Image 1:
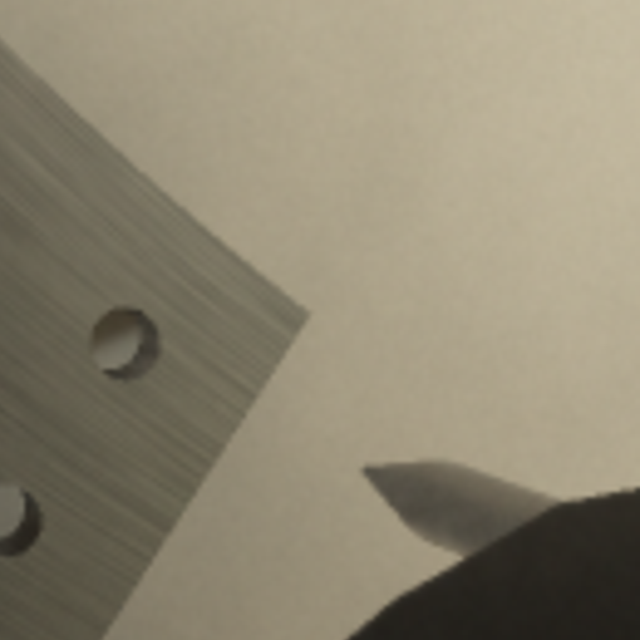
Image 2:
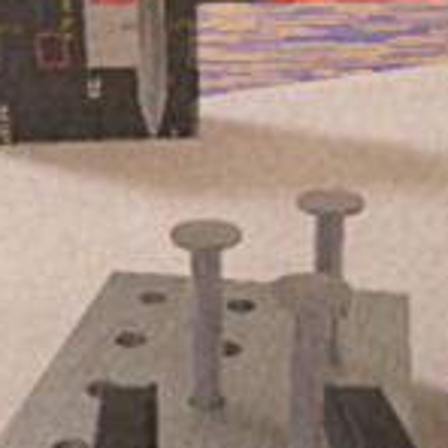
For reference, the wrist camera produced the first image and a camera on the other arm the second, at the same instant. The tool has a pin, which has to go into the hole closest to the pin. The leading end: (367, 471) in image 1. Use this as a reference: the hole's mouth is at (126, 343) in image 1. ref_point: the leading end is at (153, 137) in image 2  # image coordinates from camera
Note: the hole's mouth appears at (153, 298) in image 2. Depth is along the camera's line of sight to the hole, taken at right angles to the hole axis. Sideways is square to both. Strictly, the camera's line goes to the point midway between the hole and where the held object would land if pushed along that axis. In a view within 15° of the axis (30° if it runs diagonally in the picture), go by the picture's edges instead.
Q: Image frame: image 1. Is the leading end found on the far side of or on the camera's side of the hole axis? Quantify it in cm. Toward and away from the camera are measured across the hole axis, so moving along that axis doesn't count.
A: Far side, 0.2 cm
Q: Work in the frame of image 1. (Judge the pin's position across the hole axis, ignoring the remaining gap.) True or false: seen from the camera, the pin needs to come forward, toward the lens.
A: True
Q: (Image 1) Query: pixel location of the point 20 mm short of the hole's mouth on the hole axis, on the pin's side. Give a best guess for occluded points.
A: (250, 405)
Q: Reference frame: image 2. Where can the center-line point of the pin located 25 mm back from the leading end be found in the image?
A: (149, 1)
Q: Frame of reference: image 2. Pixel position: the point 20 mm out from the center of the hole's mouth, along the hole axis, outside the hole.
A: (150, 201)
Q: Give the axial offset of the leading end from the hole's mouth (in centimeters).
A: 3.2 cm
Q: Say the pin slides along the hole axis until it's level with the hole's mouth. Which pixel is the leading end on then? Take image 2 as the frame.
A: (157, 294)
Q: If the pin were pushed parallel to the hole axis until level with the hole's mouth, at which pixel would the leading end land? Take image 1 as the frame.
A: (140, 361)
